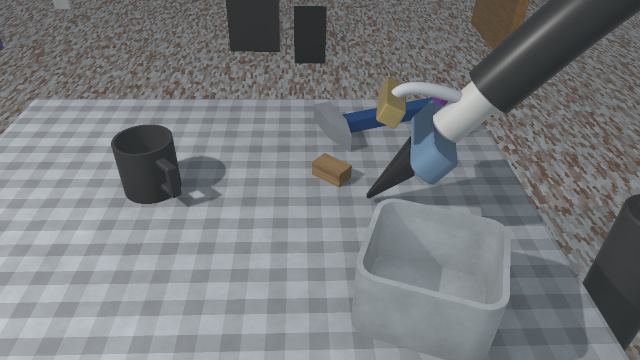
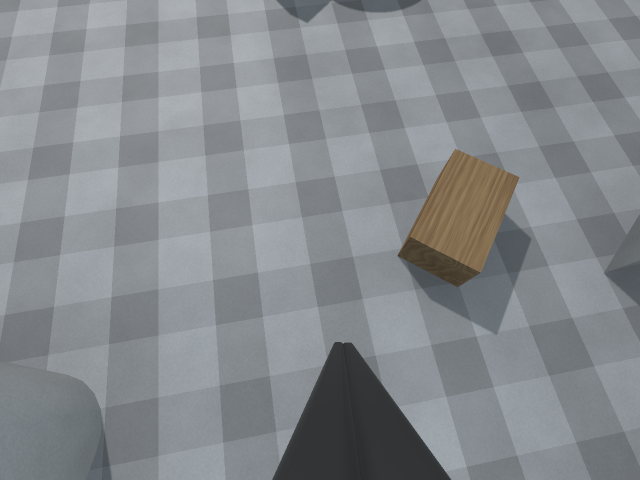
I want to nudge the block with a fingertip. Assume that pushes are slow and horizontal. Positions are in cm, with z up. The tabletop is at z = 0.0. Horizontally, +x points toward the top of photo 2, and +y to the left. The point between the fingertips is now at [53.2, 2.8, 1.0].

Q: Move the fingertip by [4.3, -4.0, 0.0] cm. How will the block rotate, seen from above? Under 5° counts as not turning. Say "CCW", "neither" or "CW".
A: neither

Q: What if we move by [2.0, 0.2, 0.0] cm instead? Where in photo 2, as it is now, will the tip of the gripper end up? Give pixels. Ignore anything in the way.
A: [337, 293]
